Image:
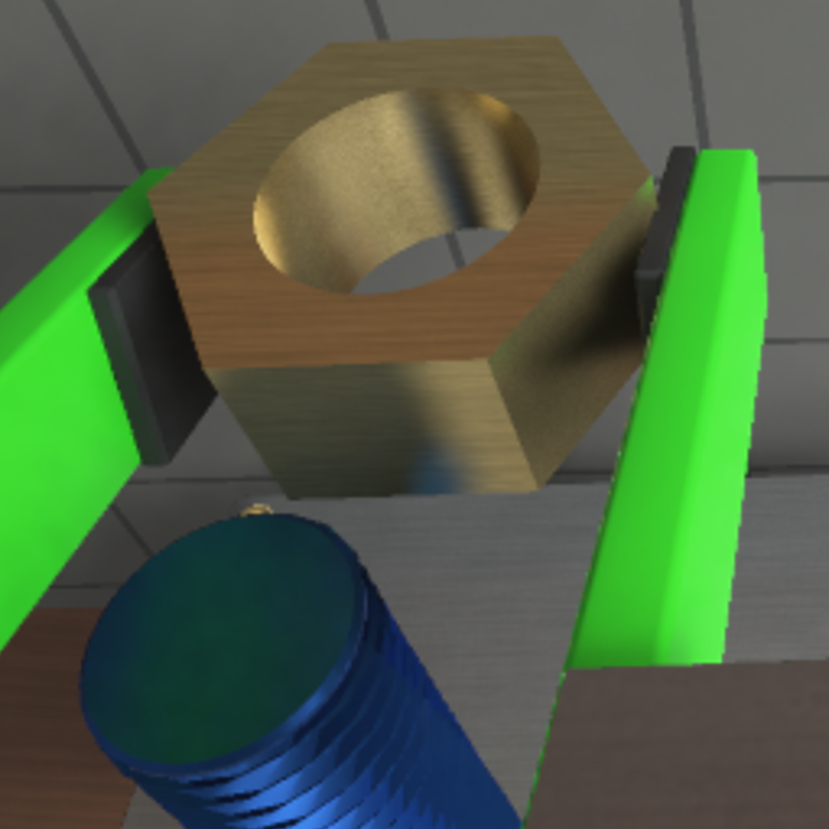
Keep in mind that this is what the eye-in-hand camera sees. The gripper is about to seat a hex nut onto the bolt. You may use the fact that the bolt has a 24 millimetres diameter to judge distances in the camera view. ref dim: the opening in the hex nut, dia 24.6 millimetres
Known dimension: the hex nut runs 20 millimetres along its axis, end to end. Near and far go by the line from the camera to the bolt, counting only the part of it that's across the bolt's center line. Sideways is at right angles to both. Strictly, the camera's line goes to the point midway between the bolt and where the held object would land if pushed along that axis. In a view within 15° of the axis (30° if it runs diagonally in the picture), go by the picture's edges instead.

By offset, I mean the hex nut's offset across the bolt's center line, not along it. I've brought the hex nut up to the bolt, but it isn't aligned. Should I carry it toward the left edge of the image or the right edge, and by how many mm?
The left edge, 29.5 mm

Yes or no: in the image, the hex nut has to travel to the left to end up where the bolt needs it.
Yes

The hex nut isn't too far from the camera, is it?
Yes, it is.

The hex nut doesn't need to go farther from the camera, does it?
No, it doesn't.
